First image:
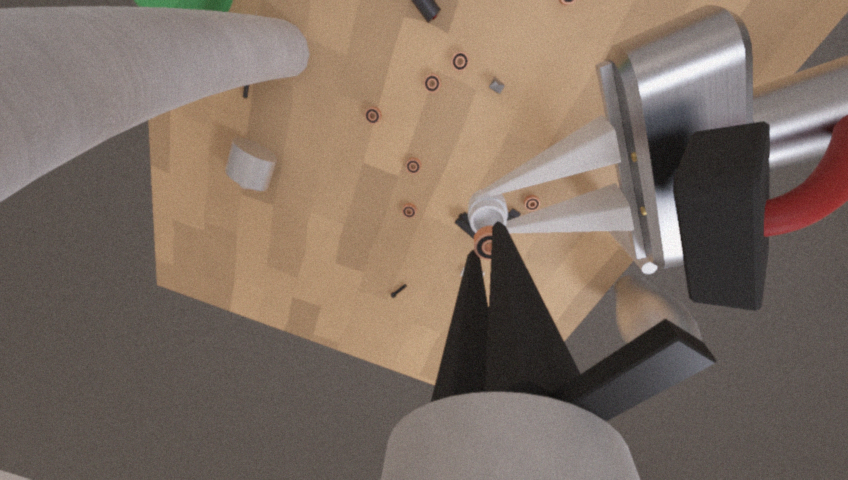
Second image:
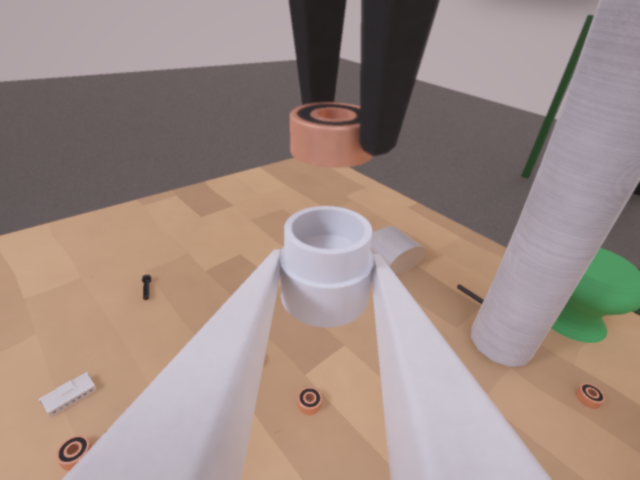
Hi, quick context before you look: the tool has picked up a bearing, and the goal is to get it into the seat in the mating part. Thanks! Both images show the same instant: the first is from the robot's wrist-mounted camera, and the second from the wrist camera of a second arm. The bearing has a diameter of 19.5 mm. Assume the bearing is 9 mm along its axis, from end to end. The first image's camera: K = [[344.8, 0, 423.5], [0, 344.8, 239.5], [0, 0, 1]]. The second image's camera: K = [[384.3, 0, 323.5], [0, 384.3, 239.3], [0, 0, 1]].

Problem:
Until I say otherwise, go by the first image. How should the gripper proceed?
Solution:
It's lined up and straight, so guide it straight in.
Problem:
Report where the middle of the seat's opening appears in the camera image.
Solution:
(488,221)
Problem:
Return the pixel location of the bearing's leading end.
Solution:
(490,239)
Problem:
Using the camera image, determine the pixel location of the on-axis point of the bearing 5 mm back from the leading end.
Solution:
(490,244)
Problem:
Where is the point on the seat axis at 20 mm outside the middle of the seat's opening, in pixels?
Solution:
(489,238)
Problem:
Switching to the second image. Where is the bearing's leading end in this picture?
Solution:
(331,150)
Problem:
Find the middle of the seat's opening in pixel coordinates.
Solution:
(328,227)
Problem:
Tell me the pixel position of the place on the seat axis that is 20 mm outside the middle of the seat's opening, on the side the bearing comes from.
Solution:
(331,156)
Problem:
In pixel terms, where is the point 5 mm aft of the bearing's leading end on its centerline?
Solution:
(332,130)
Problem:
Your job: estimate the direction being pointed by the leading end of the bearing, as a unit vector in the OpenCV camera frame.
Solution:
[-0.03, 0.83, 0.56]
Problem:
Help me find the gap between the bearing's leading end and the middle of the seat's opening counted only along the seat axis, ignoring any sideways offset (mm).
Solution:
21 mm
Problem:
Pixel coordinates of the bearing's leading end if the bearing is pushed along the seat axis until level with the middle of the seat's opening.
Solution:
(328,227)
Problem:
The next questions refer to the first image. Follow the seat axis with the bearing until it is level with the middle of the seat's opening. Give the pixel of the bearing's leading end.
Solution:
(488,221)
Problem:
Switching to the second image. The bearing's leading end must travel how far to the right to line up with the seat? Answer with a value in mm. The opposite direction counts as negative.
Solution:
0
